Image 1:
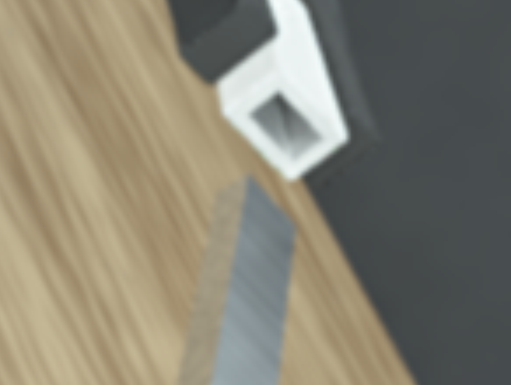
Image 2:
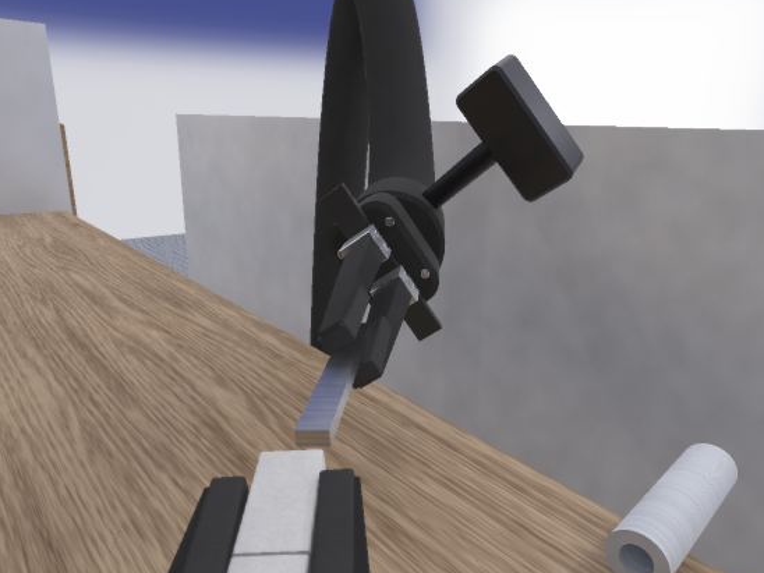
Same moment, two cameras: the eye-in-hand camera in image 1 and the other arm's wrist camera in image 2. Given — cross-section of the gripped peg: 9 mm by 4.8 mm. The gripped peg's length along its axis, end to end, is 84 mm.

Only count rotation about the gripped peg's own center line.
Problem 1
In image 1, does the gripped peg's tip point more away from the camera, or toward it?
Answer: Away
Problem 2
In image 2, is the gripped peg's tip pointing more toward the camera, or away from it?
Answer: Toward
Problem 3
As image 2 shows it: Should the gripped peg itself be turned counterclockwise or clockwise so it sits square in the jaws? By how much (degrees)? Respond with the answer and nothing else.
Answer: Counterclockwise, 31 degrees
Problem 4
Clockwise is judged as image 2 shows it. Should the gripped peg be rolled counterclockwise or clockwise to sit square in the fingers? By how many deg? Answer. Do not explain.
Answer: Counterclockwise, 31 degrees
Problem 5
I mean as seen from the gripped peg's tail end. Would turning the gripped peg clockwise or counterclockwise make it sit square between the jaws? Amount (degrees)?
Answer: Clockwise, 31 degrees
